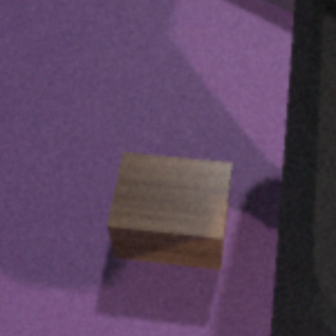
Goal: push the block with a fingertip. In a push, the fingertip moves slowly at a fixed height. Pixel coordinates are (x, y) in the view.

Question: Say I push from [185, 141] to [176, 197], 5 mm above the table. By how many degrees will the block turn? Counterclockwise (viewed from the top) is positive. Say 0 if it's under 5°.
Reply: 0
